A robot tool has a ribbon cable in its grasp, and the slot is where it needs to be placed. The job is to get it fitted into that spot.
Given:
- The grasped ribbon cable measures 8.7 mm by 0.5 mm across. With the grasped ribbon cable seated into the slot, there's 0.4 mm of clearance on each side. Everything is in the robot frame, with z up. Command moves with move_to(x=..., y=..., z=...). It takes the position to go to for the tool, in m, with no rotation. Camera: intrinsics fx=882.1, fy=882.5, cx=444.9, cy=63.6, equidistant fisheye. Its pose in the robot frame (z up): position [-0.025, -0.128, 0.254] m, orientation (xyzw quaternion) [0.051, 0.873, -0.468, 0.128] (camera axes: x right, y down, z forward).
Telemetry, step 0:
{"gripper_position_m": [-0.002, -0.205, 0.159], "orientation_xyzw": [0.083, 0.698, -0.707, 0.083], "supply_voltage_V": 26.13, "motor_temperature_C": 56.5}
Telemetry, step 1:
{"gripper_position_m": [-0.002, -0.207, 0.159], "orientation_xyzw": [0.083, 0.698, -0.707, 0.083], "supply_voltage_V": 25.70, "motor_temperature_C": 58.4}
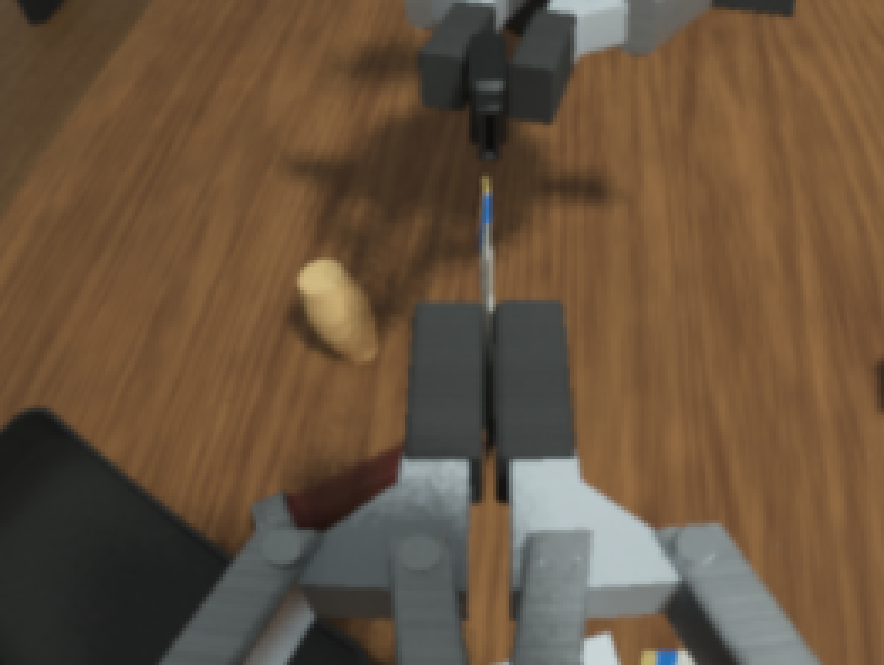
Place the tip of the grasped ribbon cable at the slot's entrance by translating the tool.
move_to(x=-0.002, y=-0.228, z=0.155)
